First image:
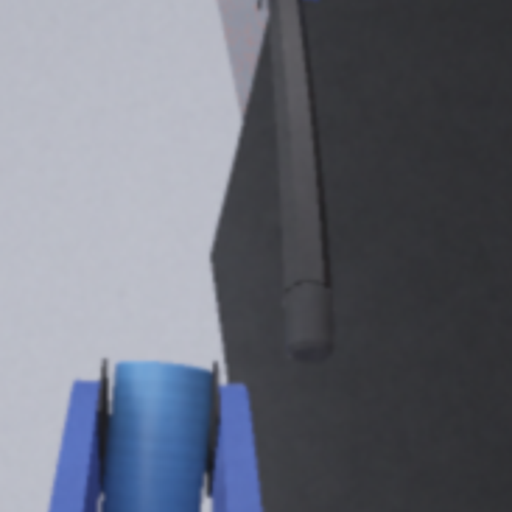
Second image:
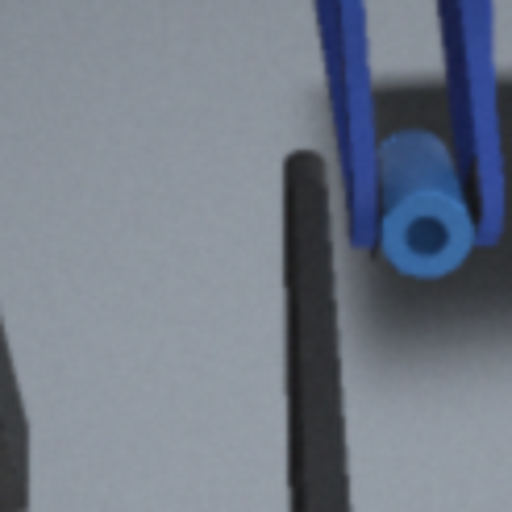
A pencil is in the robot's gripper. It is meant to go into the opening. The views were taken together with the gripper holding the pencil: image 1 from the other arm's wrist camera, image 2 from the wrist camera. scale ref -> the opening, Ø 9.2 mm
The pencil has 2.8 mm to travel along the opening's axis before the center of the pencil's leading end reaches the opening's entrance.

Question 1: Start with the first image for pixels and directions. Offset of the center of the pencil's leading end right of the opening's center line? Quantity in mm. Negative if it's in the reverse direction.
27
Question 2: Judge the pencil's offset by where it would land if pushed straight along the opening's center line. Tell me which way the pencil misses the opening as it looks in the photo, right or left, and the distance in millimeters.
Right, 27 millimeters
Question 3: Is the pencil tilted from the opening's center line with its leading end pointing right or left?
Right
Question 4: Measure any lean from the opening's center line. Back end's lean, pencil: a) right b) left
b
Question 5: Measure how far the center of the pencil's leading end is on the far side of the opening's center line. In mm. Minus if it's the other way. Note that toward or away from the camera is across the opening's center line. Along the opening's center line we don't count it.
-14
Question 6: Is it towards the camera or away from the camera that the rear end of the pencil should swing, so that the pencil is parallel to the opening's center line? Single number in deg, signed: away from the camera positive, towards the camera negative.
-15
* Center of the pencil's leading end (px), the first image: [311, 355]
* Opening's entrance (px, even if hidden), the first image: [164, 367]
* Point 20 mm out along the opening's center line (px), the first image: [173, 267]
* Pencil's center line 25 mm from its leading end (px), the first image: [305, 233]
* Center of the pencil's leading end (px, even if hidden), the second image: [304, 164]
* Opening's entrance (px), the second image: [426, 236]
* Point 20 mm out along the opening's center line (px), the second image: [434, 274]
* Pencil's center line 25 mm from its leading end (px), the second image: [307, 239]
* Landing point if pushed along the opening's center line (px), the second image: [304, 160]
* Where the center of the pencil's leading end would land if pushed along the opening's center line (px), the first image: [310, 371]
